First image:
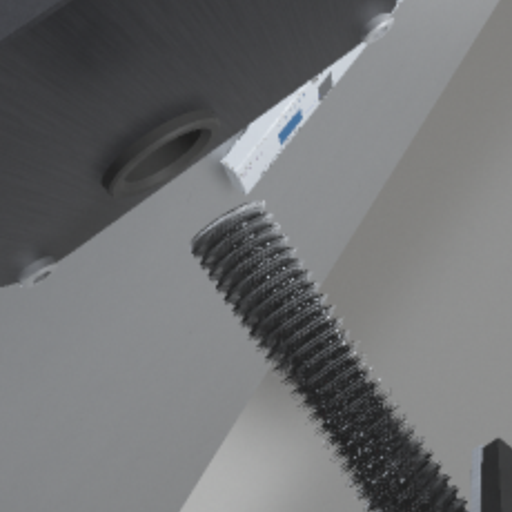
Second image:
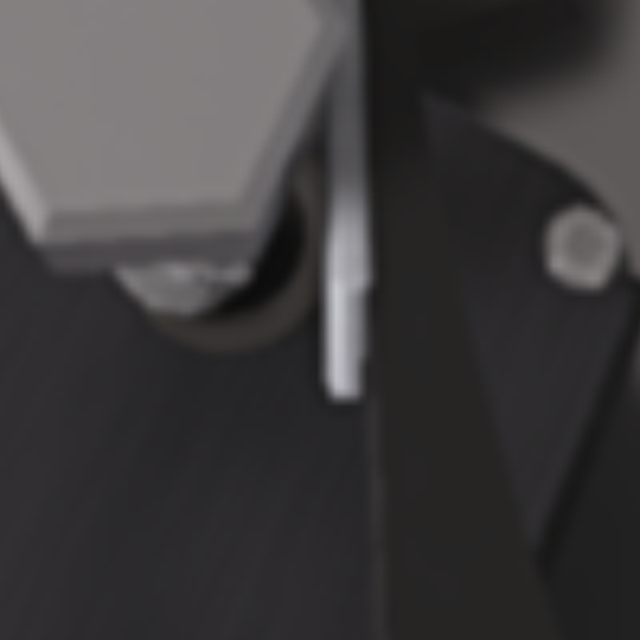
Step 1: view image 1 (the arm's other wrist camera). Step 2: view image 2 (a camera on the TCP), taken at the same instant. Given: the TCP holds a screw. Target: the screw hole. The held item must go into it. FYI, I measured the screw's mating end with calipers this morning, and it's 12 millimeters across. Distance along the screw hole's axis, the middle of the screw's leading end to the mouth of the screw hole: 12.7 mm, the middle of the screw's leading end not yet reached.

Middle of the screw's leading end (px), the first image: (225, 223)
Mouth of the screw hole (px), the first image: (167, 160)
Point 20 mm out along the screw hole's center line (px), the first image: (252, 273)
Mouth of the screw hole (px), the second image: (230, 229)
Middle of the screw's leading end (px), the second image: (184, 227)
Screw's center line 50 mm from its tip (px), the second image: (152, 91)
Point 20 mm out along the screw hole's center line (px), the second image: (216, 175)
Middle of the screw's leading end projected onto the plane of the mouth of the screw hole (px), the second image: (195, 259)
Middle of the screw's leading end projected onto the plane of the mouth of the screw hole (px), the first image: (170, 150)

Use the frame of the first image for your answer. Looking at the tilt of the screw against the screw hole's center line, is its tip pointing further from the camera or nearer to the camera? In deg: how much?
Further, 1°

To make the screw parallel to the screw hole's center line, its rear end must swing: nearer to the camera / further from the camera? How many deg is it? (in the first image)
Further, 1°

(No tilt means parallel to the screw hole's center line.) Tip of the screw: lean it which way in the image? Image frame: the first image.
Left

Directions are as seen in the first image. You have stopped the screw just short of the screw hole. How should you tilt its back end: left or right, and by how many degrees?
Right, 3°

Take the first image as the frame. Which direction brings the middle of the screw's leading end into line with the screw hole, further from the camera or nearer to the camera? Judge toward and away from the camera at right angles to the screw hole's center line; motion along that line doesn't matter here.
Further
